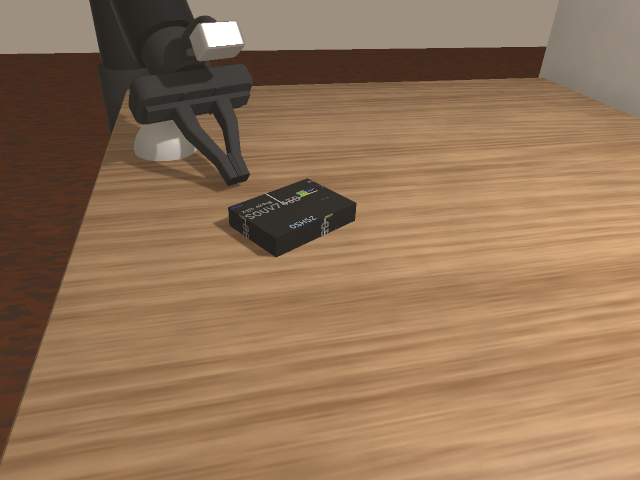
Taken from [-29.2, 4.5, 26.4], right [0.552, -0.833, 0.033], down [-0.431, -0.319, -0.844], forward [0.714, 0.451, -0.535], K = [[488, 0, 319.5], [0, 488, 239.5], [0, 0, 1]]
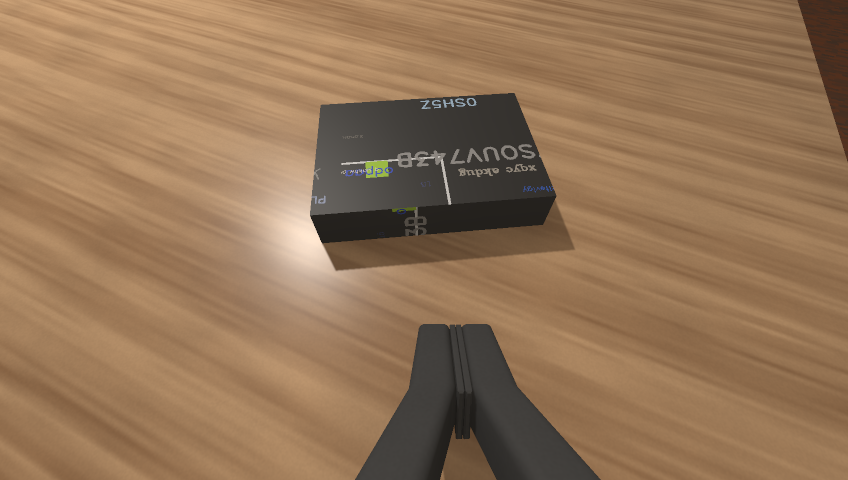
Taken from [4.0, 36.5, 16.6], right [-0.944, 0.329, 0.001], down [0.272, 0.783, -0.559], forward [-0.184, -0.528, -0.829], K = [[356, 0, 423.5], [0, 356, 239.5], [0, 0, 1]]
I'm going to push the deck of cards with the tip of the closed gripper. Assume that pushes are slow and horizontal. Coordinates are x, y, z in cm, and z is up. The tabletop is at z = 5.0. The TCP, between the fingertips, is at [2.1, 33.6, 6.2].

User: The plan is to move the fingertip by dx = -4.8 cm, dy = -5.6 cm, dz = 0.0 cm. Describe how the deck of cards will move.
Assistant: It slides, and turns counterclockwise by about 25° (seen from above).

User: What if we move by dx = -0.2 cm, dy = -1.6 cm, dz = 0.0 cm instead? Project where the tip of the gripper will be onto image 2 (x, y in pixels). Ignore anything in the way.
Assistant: [440, 295]
